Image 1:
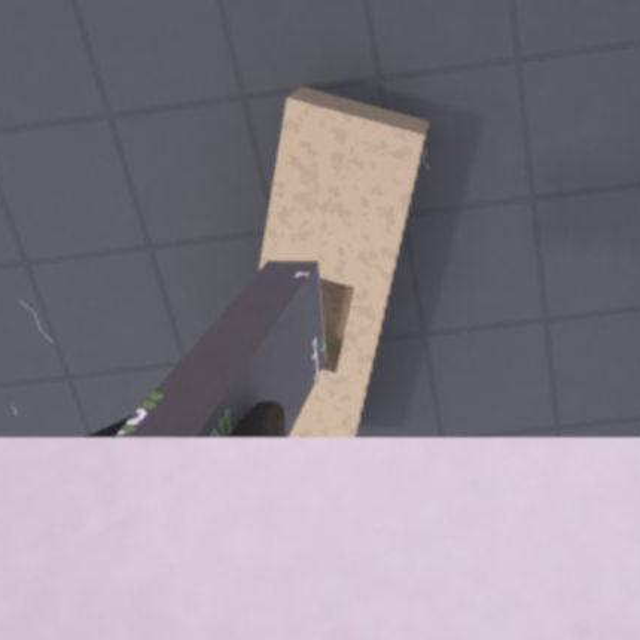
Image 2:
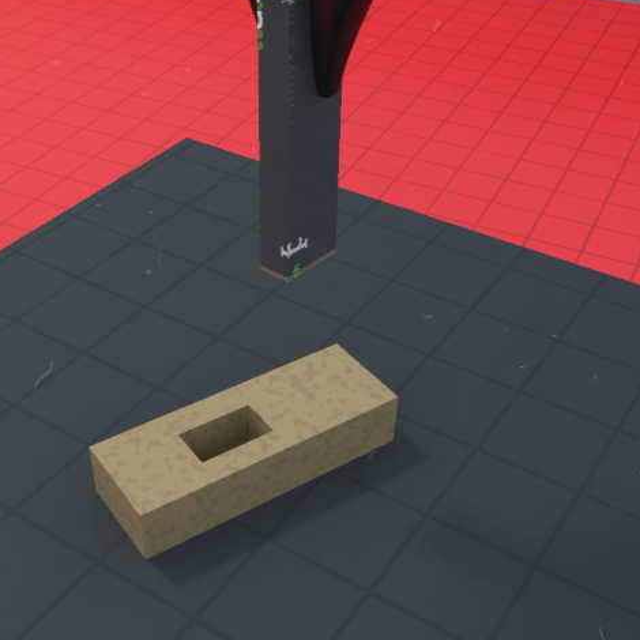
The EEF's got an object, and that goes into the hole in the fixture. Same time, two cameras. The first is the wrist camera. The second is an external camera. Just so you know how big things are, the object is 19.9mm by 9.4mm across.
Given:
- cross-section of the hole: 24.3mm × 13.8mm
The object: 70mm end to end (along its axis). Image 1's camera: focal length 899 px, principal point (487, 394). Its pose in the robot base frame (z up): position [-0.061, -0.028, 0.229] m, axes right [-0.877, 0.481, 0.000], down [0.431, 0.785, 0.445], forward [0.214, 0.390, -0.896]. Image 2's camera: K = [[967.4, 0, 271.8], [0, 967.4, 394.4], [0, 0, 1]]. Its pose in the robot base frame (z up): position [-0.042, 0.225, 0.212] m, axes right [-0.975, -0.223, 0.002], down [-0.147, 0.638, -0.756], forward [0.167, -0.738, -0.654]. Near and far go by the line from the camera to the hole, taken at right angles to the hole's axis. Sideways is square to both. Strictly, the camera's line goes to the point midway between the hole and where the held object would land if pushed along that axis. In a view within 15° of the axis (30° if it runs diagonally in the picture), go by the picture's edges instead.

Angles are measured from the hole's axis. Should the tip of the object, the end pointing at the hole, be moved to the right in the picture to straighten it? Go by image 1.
No
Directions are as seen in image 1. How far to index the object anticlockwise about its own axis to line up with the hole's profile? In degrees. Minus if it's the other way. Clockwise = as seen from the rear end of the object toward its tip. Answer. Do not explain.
-15
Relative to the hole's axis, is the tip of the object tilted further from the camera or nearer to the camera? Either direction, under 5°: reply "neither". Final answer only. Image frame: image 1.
neither
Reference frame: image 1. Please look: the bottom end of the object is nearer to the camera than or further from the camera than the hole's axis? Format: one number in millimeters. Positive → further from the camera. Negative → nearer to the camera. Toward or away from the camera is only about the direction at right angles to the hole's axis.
-24
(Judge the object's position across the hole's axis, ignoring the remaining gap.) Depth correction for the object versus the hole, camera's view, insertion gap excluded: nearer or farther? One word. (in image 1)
farther
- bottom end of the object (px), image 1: (298, 310)
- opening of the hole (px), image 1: (318, 324)
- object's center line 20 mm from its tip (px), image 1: (272, 350)
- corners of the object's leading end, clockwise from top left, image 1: (268, 259), (318, 260), (326, 359), (279, 358)
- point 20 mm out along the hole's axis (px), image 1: (303, 356)
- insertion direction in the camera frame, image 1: [0.00, -0.44, 0.90]
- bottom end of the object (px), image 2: (298, 261)
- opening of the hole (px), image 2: (226, 432)
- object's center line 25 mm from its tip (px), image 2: (299, 175)
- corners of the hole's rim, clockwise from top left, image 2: (178, 434), (248, 404), (273, 430), (202, 462)
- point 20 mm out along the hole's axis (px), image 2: (223, 380)
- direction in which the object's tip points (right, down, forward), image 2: [0.01, 0.78, 0.63]
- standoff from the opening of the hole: 51 mm
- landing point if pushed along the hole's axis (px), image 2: (295, 403)
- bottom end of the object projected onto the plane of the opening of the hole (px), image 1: (338, 234)
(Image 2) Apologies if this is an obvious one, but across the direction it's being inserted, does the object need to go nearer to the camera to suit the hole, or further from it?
nearer
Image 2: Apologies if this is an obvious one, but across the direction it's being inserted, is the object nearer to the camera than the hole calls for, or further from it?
further
